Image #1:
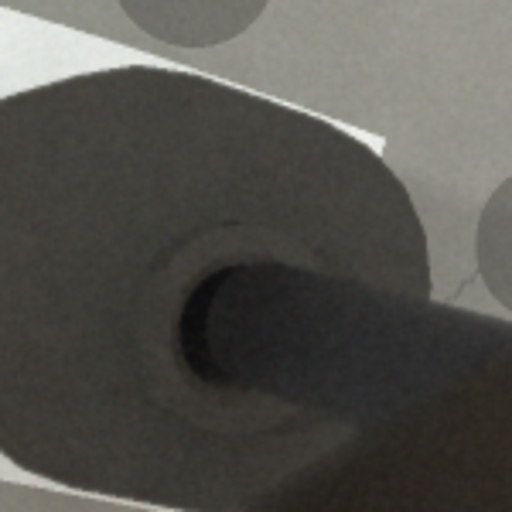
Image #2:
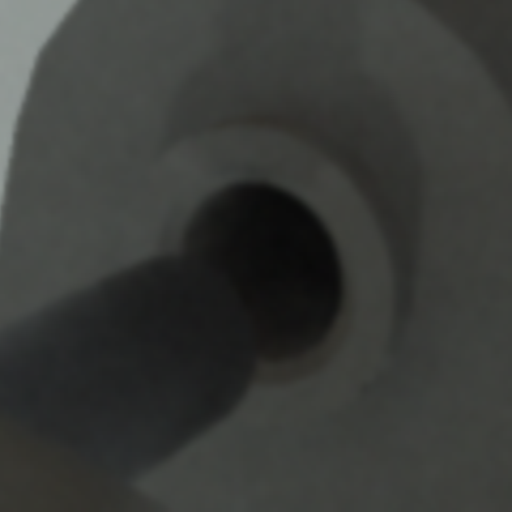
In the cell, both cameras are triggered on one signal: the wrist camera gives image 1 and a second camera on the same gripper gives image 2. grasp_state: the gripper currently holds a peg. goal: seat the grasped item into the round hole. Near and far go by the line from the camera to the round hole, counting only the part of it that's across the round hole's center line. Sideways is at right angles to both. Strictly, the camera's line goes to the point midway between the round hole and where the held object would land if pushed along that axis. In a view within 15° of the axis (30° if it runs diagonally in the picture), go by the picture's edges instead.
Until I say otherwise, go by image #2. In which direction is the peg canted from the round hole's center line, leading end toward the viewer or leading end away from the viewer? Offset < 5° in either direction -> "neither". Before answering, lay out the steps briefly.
If it were straight, the peg would be seen about 26° from end-on
It's seen about 23° from end-on
Its tail end leans 26 - 23 = 3° toward the viewer, so its leading end points away from the viewer
Answer: neither

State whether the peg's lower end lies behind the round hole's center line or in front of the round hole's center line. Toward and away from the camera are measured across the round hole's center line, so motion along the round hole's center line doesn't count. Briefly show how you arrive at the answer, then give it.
Image #2: leading end at (182, 338), round hole at (254, 274)
Image #1: leading end at (261, 322), round hole at (244, 330)
Let g be the gap along the axis, d the offset away from image #2's camera, and s the offset downward in image #2
s ≈ 0.7 mm
In image #2 it looks 4.3 mm out along the axis: 0.4 g + 0.92 d - 0.01 s = 4.3
In image #1 it looks 0.8 mm out along the axis: 0.38 g - 0.67 d - 0.63 s = 0.8
Solving: g = 6.5 mm, d = 1.8 mm
Answer: Behind

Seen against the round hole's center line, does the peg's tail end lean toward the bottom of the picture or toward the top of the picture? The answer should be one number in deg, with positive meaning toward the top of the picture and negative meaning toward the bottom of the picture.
1

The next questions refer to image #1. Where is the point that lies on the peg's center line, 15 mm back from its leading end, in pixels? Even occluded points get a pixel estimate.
(387, 366)

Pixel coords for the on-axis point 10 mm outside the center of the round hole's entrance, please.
(309, 350)

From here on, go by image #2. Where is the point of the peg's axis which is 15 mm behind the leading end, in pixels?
(49, 414)

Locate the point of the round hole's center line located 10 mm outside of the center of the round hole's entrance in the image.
(176, 320)

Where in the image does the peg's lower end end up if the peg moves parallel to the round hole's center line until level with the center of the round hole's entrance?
(232, 307)

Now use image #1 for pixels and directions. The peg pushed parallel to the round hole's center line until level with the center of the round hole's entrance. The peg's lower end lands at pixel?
(222, 311)

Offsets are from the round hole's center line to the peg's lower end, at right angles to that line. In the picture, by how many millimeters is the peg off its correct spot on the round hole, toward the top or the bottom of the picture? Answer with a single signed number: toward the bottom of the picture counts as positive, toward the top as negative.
-0.7 mm
